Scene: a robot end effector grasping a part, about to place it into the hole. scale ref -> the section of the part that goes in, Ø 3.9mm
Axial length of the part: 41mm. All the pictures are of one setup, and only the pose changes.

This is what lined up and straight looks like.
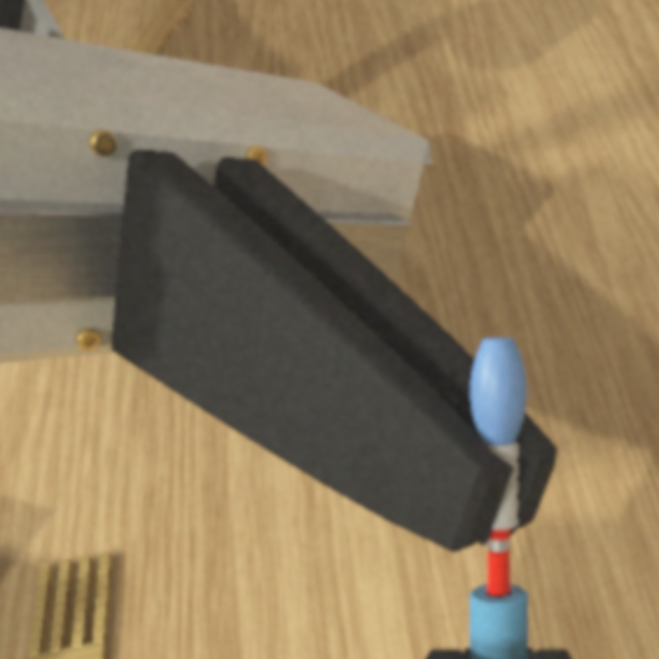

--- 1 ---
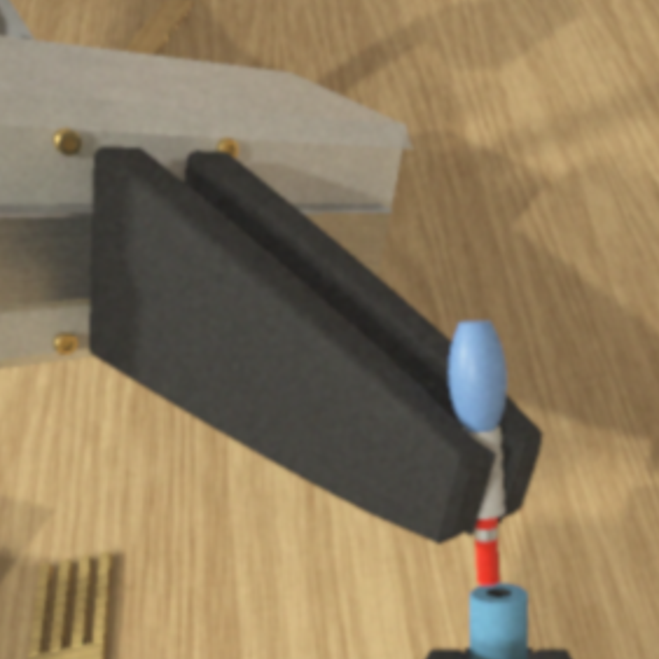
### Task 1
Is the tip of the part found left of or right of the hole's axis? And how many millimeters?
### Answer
Left, 1.6 mm
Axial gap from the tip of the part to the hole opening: 3.1 mm

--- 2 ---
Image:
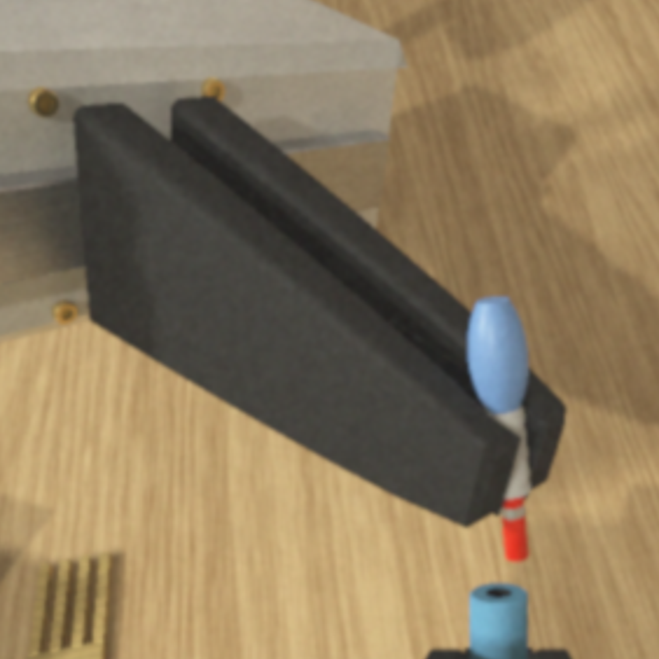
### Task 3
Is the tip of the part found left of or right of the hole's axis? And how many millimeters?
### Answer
Right, 3.0 mm
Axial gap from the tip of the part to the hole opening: 7.2 mm

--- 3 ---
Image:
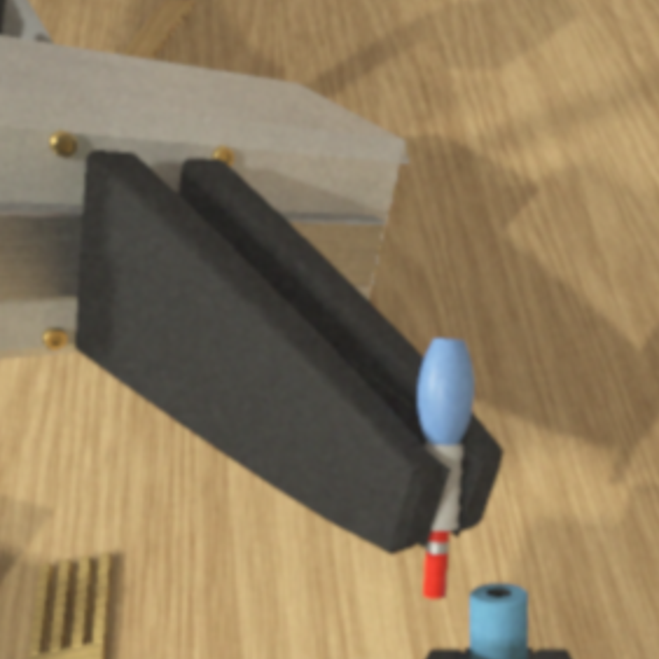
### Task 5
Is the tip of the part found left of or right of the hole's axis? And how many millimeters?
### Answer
Left, 10.5 mm
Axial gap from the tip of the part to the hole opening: 0.3 mm

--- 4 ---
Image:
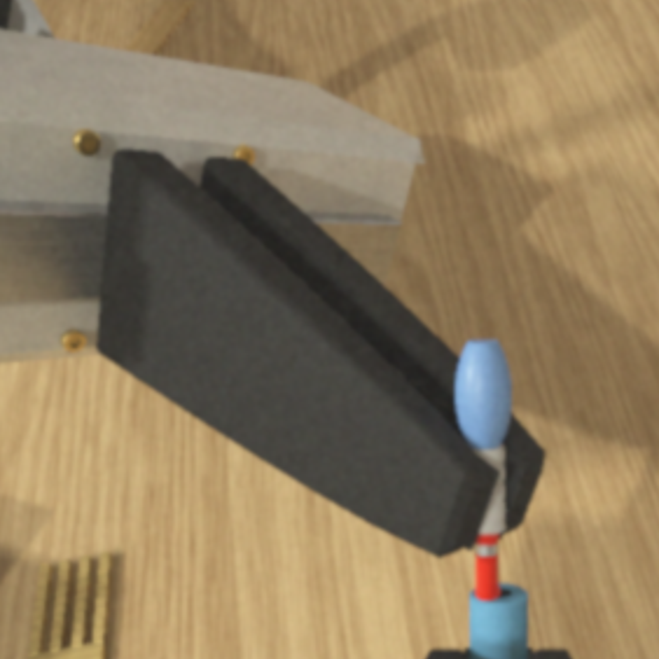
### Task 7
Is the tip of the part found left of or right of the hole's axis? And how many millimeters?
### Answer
Left, 1.8 mm
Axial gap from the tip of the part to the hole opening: 0.2 mm

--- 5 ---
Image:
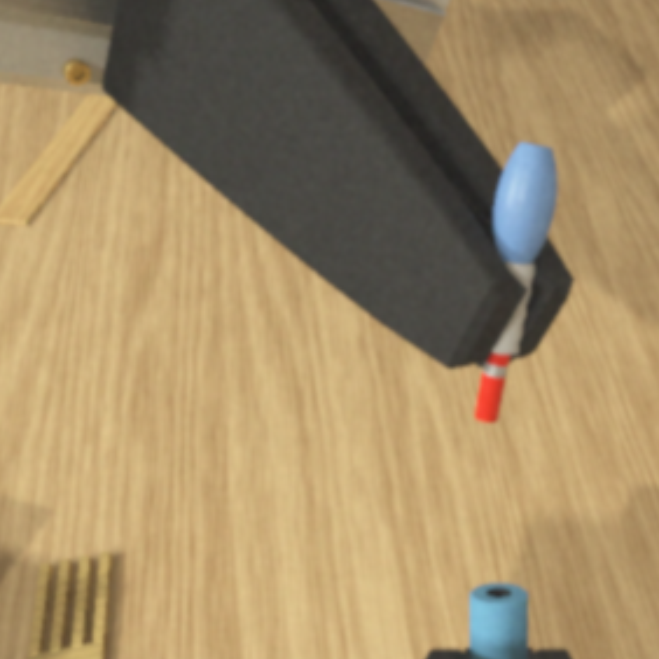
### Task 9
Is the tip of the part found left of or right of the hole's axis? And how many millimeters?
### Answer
Left, 2.0 mm
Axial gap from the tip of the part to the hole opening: 28.8 mm
